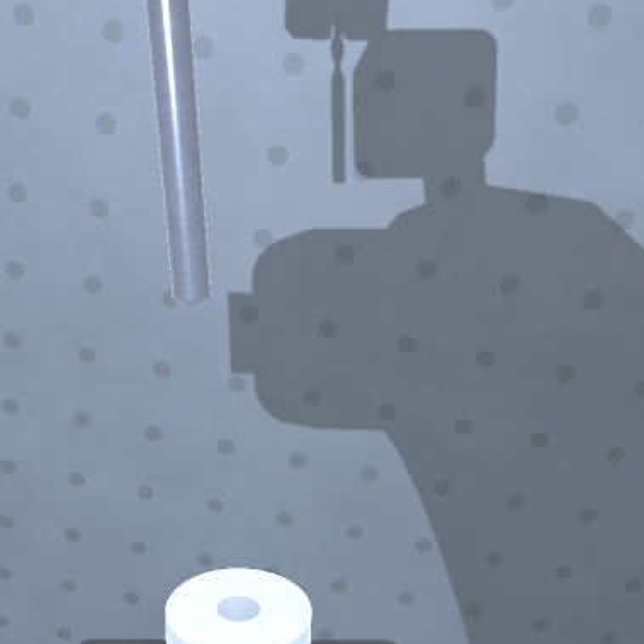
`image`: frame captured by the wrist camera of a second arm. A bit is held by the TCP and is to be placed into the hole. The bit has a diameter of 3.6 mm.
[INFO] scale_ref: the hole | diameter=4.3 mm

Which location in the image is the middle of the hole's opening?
[238, 608]

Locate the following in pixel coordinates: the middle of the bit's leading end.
[192, 299]

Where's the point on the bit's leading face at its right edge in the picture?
[211, 298]

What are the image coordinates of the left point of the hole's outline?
[216, 608]

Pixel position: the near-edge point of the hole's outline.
[239, 621]

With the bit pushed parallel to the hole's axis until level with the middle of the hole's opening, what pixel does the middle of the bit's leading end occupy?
[196, 576]

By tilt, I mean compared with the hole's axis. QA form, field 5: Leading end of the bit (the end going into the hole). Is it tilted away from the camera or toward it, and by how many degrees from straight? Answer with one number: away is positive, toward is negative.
4°

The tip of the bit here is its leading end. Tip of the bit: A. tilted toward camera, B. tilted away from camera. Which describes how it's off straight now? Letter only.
B

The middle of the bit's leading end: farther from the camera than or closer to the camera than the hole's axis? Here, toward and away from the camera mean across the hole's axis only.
farther

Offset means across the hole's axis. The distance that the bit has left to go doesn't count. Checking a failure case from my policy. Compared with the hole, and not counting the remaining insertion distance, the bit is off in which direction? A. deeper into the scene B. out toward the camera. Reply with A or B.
A

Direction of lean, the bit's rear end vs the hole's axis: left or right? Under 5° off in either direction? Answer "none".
none

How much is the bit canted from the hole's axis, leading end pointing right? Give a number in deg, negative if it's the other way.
4
